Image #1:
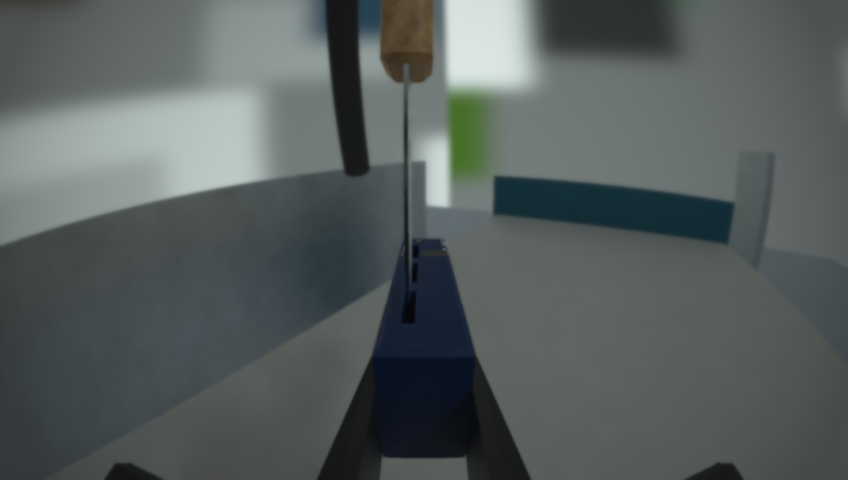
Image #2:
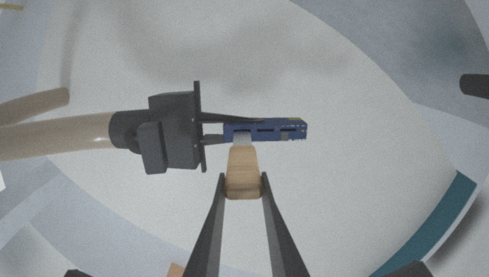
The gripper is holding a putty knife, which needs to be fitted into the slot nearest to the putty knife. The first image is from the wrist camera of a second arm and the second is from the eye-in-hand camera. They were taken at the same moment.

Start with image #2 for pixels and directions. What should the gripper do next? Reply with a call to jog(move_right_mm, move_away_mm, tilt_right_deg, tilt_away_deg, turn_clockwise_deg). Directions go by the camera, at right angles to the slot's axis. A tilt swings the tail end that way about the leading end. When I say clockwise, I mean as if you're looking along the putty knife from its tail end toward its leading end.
jog(0.0, 0.0, 0, 0, 0)
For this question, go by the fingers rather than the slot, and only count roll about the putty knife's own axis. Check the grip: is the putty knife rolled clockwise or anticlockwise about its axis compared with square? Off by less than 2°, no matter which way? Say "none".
none
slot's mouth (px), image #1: [409, 305]
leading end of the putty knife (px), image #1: [409, 295]
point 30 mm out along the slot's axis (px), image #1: [408, 194]
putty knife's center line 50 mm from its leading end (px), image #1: [407, 102]
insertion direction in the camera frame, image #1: [0.00, 0.97, 0.23]
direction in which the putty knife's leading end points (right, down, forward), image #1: [0.00, 0.97, 0.23]
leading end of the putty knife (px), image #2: [242, 131]
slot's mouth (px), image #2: [242, 130]
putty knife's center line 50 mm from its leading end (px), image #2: [242, 147]
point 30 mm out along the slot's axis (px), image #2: [242, 139]
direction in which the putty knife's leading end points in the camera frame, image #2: [-0.02, -0.33, 0.94]
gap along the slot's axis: 2.9 mm
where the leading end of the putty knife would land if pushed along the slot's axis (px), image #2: [242, 130]
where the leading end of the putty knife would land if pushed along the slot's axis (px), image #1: [409, 305]
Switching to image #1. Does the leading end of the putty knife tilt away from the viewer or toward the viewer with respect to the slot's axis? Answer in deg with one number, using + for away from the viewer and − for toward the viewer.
0
